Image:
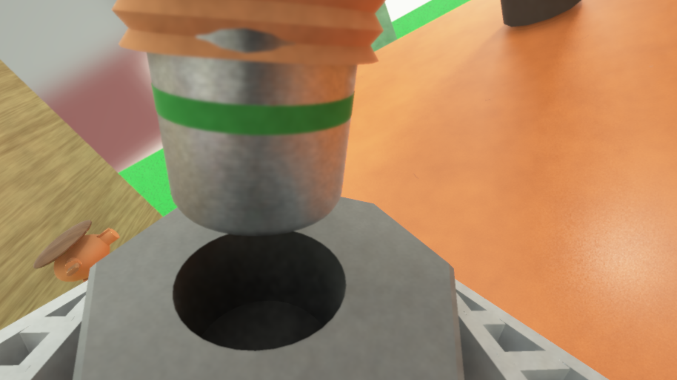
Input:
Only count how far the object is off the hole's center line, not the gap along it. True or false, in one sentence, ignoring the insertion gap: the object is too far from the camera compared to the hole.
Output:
True, it is too far from the camera.
